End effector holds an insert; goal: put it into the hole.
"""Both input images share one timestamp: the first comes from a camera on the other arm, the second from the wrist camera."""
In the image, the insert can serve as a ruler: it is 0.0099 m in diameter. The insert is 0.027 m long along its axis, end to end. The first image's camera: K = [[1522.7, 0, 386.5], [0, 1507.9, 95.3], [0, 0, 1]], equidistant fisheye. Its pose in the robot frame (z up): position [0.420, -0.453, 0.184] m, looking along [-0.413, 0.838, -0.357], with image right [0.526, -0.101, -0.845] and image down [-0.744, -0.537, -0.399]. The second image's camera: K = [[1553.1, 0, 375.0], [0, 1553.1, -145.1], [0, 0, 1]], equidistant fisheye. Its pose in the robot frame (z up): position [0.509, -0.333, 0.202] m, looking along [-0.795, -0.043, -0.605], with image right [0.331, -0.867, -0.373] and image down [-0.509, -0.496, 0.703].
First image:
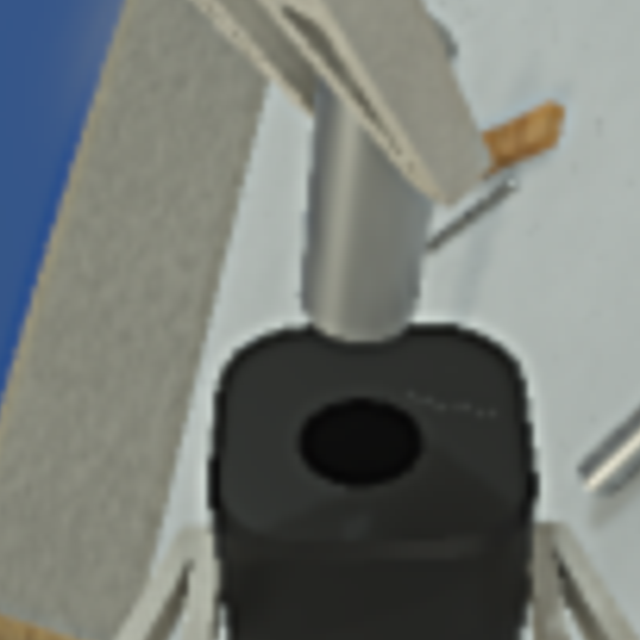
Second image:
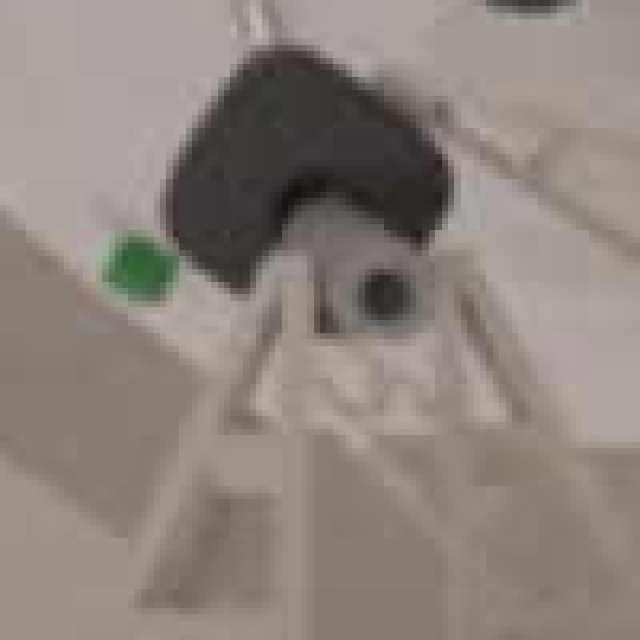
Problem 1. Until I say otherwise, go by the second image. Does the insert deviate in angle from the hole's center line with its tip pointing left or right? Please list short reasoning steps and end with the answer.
Tip at (326, 243)
20 mm back along its center line: (368, 280)
If it were straight, that would be at (337, 283)
The difference has a component of 30.8 px right
At about 10.35 px/mm, that's 30.8 / 10.35 = 3.0 mm
Its back end leans asin(3.0 / 20) = 9° that way, so its tip points left
Final answer: Left
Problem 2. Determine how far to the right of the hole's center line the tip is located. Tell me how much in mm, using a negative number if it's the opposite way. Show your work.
Tip at (326, 243), hole at (319, 217)
Gap along the axis ≈ 17.3 mm
Pushed straight in, it lands at (319, 216)
Its miss has a component of 0.0 px right
Scale that way ≈ 8.33 px/mm
Offset = 0.0 / 8.33 = 0.0 mm
Final answer: 0.0
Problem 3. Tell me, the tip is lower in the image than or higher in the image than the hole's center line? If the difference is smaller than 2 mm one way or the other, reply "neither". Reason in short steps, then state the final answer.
Tip at (326, 243), hole at (319, 217)
Gap along the axis ≈ 17.3 mm
Pushed straight in, it lands at (319, 216)
Its miss has a component of 1.1 px toward the top of the picture
Scale that way ≈ 8.14 px/mm
Offset = 1.1 / 8.14 = 0.1 mm
Final answer: neither
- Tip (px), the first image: (358, 298)
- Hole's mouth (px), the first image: (360, 441)
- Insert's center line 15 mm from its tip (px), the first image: (374, 166)
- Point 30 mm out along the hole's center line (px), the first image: (354, 176)
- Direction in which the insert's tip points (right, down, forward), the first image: [-0.09, 0.77, 0.63]
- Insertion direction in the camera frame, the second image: [-0.08, 0.06, 1.00]
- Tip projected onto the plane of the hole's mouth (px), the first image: (361, 440)
